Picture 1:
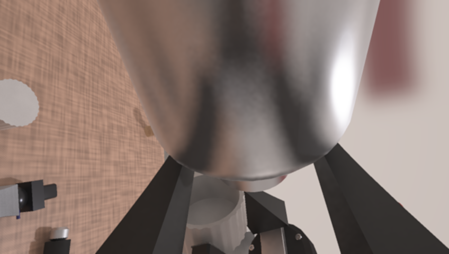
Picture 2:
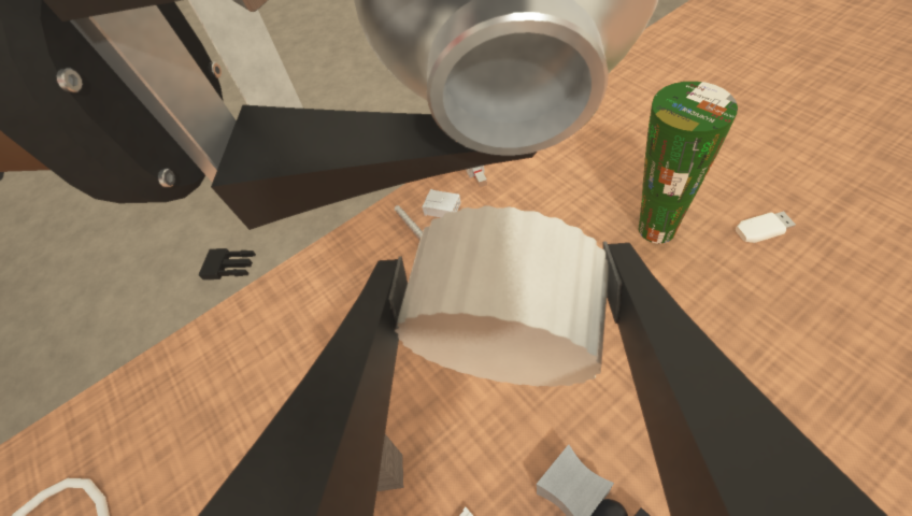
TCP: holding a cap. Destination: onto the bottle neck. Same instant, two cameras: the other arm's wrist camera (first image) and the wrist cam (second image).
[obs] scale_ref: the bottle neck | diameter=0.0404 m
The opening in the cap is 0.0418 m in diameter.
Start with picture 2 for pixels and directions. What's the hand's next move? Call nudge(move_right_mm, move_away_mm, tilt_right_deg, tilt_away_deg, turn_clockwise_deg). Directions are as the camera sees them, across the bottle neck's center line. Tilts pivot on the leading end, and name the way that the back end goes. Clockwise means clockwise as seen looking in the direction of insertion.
nudge(4.5, -29.9, 13, 0, 0)
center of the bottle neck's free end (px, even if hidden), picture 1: (252, 160)
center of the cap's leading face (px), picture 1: (204, 196)
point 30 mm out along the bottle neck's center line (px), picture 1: (255, 193)
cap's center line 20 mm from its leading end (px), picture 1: (209, 220)
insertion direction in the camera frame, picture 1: [-0.14, -0.76, -0.63]
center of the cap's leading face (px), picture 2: (511, 259)
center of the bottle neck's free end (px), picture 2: (516, 97)
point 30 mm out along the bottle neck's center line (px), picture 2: (527, 205)
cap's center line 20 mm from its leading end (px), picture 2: (498, 334)
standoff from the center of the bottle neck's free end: 25.0 mm
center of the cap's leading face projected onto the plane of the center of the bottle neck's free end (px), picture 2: (505, 181)
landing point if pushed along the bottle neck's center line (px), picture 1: (196, 169)
